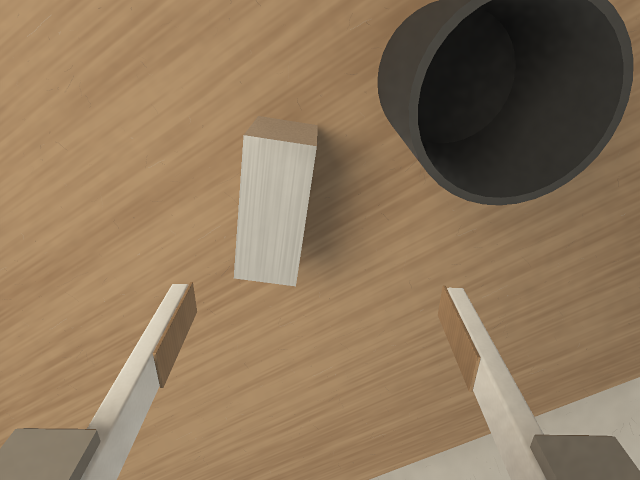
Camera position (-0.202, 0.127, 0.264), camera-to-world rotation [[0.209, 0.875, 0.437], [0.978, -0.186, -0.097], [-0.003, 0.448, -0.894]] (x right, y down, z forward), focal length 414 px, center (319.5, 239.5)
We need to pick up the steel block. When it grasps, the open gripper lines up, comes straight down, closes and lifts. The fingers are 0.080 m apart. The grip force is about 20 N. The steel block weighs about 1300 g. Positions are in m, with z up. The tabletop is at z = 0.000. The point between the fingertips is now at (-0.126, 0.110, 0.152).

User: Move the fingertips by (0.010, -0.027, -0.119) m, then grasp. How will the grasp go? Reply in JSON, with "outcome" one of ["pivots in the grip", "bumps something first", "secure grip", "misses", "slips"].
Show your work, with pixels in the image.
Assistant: Open fingertips: (211, 205) and (345, 207)
Their height above the table: 0.033 m
Way in: clear.
The fingers overlap it by 0.021 m from their tips.
Width at the pads: 0.038 m
Once gripped, the pads press on it about 5° from head-on.
Weight: about 1300 g
Center of mass: (276, 199), 0.002 m horizontally from the middle of where it's gripped
The pads can hold that.
Answer: {"outcome": "secure grip"}

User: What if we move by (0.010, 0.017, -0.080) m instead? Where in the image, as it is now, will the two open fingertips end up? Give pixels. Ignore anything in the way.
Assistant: (276, 216) and (434, 219)

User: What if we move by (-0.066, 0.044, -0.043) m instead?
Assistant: (288, 44) and (522, 48)
